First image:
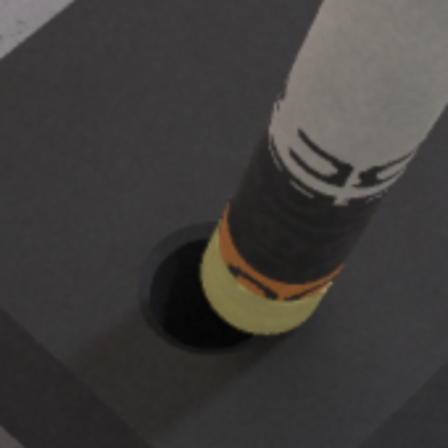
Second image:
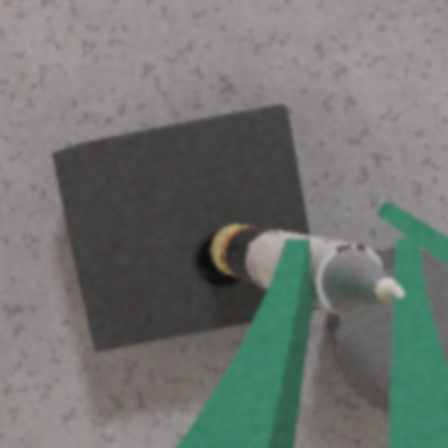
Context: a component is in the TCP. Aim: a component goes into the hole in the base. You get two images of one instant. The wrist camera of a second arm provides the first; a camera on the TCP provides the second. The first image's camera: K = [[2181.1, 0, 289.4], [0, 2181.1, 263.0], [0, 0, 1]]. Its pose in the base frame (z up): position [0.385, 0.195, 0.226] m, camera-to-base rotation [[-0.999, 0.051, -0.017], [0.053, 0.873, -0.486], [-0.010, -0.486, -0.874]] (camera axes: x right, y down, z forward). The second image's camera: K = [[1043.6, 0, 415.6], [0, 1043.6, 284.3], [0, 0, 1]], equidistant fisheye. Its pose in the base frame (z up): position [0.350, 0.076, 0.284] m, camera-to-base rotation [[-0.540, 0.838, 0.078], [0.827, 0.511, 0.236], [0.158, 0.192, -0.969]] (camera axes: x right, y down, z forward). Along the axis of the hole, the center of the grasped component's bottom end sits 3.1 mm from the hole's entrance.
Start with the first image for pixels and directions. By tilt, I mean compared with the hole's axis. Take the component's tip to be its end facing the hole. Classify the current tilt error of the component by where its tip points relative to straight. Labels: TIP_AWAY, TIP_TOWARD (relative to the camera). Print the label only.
TIP_AWAY
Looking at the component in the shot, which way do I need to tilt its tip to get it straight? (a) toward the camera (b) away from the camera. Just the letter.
a
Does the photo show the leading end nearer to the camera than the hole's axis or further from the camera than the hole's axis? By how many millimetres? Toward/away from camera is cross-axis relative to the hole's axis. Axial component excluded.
Nearer, 1 mm
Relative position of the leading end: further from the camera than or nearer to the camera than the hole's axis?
Nearer
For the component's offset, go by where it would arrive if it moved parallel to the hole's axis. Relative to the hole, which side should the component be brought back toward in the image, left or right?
Left
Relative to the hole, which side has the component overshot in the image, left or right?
Right
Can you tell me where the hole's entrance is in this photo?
(212, 287)
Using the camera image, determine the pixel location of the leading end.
(260, 279)
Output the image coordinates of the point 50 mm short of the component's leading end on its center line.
(386, 52)
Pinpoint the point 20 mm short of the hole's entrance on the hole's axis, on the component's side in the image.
(203, 181)
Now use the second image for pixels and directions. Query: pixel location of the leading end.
(235, 249)
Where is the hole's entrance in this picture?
(222, 261)
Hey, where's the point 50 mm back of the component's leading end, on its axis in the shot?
(295, 265)
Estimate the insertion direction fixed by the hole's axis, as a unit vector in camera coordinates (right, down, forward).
[-0.16, -0.19, 0.97]
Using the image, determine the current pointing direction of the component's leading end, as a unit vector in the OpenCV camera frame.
[-0.39, -0.09, 0.92]
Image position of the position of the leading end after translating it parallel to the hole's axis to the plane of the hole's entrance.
(236, 247)
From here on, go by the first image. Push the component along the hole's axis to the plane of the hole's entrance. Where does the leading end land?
(261, 294)
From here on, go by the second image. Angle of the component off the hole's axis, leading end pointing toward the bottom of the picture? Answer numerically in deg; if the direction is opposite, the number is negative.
5.0
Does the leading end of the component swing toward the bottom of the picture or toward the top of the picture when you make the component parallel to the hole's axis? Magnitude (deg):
Up, 5.0 degrees
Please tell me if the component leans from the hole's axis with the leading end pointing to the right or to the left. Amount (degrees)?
Left, 13.8 degrees
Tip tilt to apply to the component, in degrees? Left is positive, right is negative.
-13.8°
